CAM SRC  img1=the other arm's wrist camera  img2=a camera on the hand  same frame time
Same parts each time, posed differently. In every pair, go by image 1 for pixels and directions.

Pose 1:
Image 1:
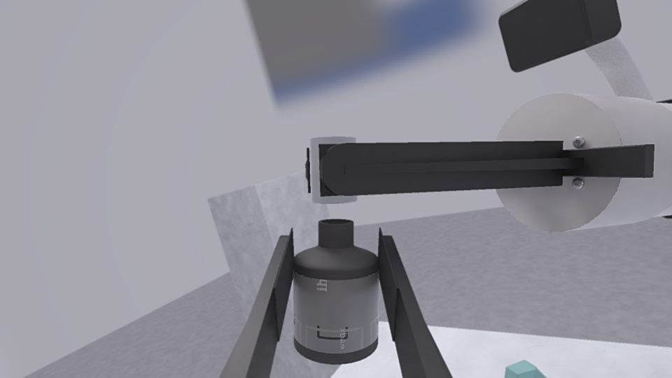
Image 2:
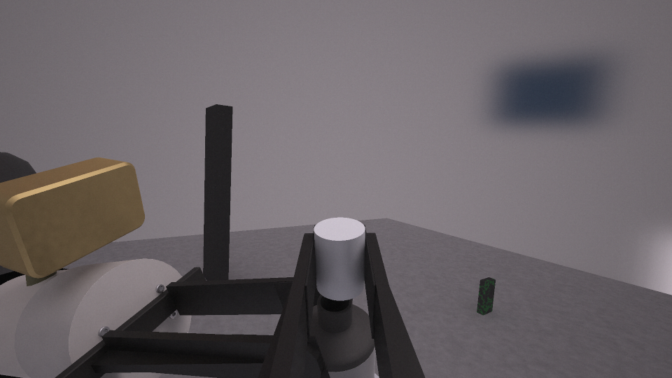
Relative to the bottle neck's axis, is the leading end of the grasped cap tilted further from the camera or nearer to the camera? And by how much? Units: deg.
1° further
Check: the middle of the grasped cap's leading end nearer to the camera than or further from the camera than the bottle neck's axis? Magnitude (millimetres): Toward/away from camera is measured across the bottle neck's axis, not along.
2.2 mm further
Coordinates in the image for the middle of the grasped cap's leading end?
(334, 201)
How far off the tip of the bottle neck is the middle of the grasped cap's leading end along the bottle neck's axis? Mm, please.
7.6 mm

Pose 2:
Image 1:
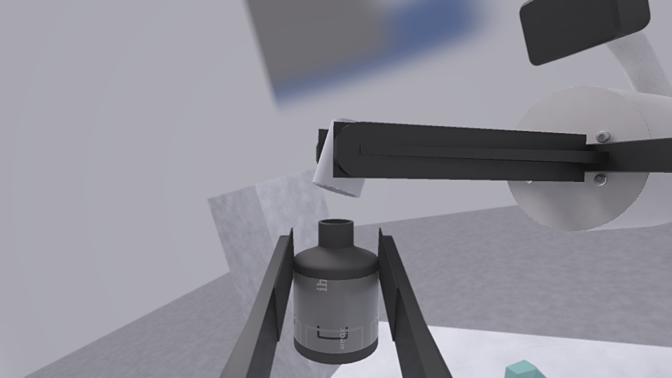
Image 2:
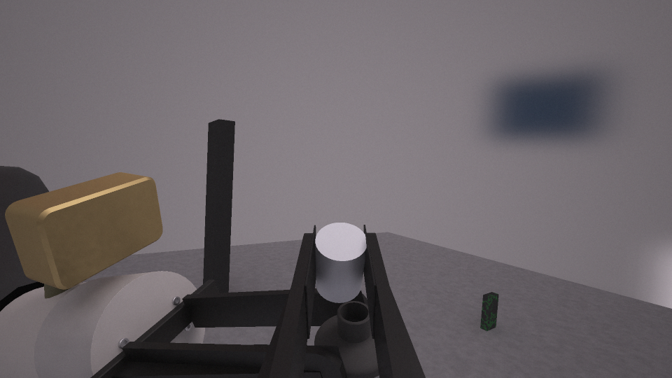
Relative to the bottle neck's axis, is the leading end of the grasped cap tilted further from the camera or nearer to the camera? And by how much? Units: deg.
9° nearer
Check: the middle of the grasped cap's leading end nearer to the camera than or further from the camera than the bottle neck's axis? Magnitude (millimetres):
6.5 mm nearer
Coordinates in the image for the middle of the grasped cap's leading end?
(335, 190)
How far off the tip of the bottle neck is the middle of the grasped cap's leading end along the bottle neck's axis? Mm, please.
12.2 mm

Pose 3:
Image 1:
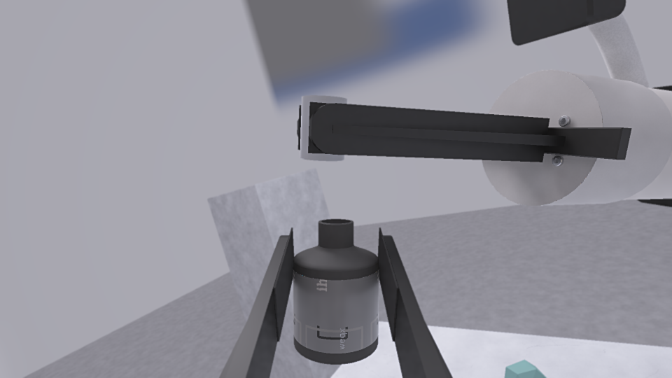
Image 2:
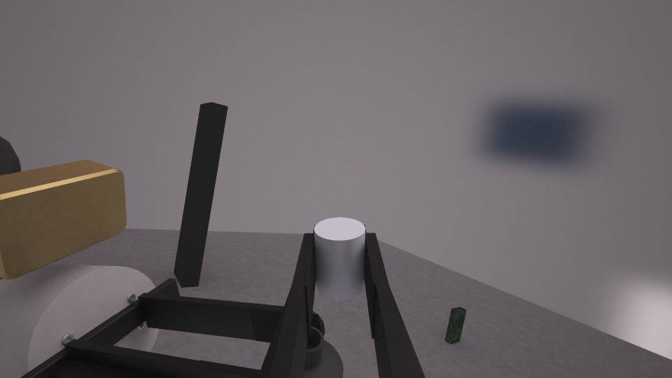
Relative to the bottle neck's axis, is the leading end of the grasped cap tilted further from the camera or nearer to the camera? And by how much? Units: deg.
7° further
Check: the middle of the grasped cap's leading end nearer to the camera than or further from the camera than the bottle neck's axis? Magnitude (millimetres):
9.1 mm further
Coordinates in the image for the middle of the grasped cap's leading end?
(322, 159)
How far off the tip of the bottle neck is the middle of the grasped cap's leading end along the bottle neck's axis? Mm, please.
24.3 mm

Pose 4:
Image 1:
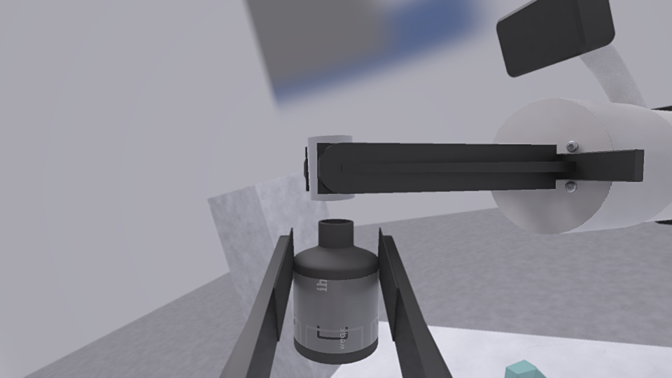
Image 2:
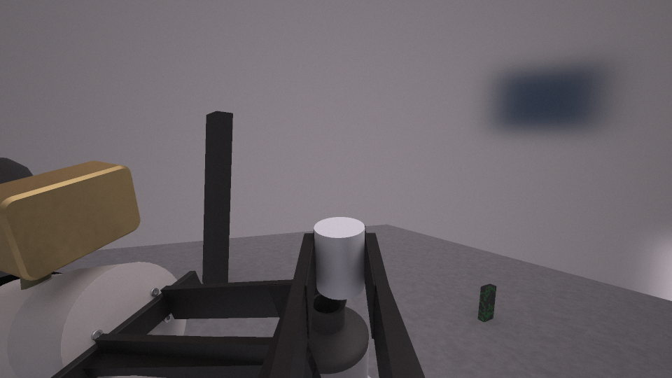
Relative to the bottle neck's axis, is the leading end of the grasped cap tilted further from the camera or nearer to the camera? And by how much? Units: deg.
1° further
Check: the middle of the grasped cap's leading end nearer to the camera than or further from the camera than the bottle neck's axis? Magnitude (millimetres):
5.1 mm further
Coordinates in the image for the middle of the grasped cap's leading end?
(332, 198)
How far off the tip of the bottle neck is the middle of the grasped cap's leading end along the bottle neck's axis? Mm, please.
8.5 mm

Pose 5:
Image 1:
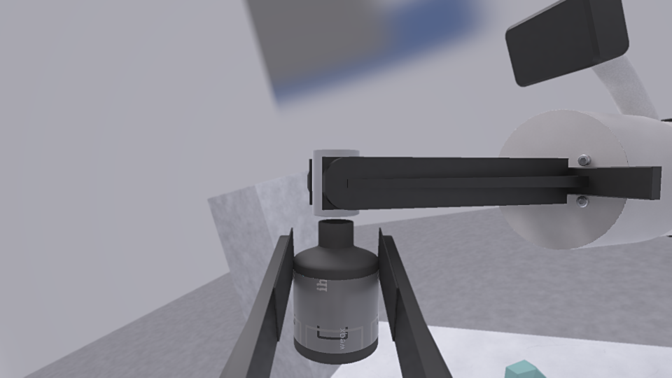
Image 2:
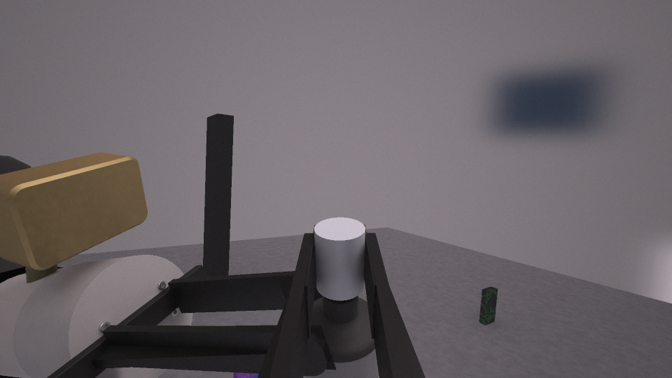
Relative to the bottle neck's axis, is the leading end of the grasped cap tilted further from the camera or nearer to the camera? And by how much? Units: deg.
0°
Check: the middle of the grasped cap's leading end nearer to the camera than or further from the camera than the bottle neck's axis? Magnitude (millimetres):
0.0 mm
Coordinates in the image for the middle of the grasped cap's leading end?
(335, 214)
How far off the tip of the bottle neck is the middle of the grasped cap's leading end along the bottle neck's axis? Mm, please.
2.8 mm
